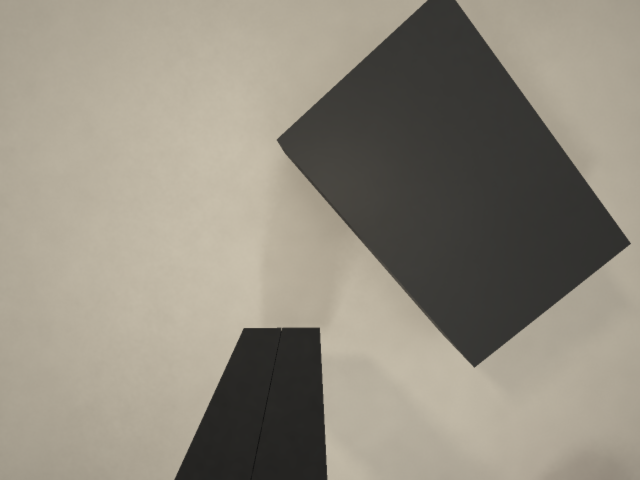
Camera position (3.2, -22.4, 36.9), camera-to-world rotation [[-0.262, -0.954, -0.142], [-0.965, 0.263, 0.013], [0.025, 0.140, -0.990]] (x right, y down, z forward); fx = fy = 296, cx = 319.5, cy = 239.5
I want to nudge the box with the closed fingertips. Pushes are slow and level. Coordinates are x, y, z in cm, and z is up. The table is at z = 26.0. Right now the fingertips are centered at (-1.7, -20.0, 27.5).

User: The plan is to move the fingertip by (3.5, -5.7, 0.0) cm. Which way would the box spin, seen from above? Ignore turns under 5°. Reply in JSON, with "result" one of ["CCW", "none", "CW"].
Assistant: {"result": "none"}

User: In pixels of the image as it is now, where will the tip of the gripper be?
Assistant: (423, 215)
